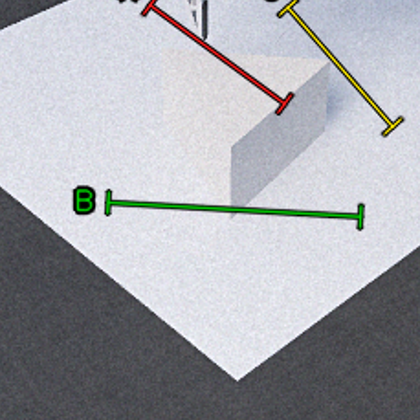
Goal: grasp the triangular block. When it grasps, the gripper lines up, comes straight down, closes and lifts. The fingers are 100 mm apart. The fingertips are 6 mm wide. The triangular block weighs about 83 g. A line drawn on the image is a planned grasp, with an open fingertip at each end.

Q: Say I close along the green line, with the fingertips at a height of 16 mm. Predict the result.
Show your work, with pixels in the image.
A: Open fingertips: (108, 202) and (360, 216)
Way in: clear.
Between the pads: nothing. They close 8 mm to the side of it.
Answer: The fingers miss it, and close on air.
